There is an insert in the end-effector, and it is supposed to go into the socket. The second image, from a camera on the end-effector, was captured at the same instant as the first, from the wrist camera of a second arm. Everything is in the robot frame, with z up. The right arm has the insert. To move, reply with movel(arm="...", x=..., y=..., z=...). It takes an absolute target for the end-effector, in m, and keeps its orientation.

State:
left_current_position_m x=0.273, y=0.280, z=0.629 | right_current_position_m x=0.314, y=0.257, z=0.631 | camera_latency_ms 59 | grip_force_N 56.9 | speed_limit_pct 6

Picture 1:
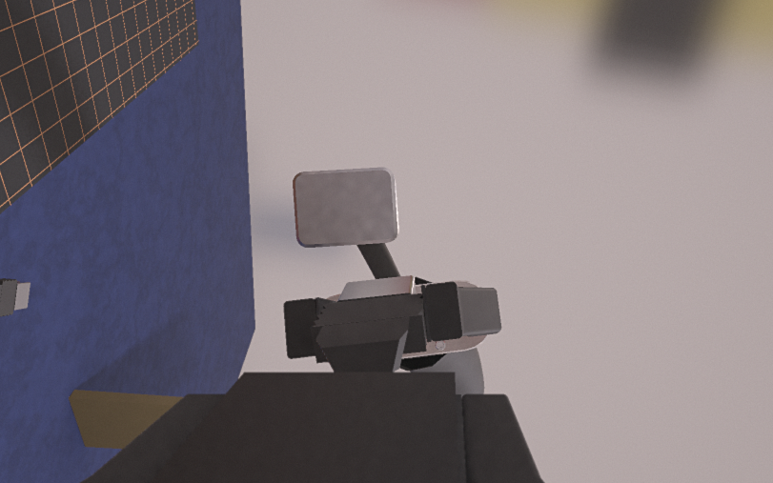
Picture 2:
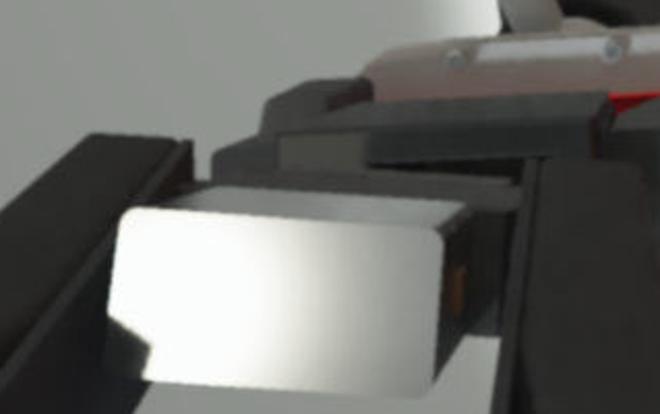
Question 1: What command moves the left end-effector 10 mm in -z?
movel(arm="left", x=0.273, y=0.280, z=0.619)
